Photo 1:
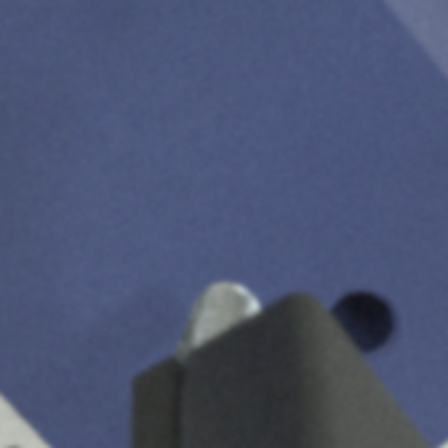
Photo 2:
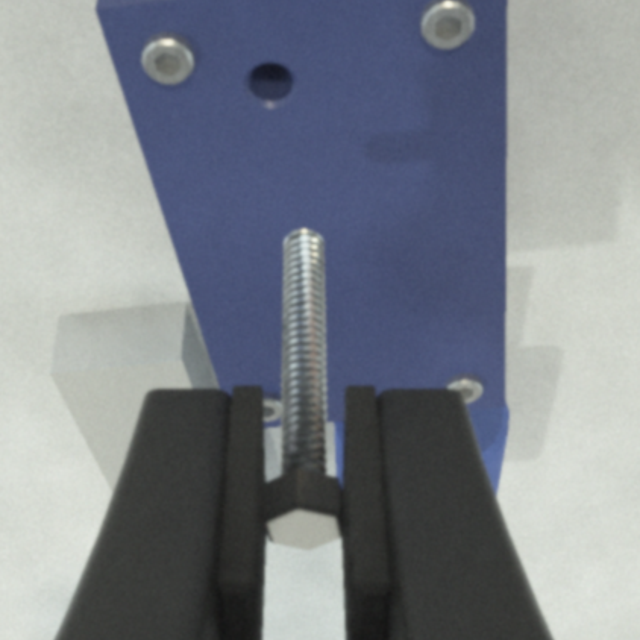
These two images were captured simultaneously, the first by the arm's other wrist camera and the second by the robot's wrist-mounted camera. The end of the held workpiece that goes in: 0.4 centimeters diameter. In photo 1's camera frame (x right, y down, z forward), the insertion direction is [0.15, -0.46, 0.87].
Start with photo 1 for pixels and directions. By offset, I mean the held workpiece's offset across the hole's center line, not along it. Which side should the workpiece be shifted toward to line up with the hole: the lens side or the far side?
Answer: the far side
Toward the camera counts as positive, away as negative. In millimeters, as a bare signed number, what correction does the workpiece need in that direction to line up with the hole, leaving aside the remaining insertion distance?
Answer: -3.5
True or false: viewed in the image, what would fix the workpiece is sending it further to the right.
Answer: True
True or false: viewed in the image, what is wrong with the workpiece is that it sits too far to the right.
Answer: False
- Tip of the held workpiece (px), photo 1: (227, 312)
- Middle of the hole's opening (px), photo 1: (360, 325)
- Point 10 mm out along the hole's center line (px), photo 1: (350, 382)
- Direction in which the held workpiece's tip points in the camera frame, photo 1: [0.15, -0.46, 0.88]
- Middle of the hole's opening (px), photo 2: (270, 85)
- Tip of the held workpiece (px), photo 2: (303, 242)
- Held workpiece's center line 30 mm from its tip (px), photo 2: (303, 502)
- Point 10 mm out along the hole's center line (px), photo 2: (268, 153)
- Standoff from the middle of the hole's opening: 12.8 mm
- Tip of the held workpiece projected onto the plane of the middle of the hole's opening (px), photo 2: (303, 155)
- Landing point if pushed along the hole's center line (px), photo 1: (251, 244)
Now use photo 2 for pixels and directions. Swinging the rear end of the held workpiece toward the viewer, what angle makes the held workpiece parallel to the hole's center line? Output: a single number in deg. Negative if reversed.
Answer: 0
